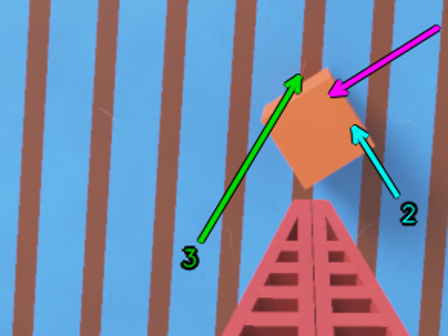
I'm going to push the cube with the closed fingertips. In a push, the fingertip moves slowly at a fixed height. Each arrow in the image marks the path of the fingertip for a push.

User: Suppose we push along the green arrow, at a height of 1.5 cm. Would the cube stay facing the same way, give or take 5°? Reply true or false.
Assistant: false
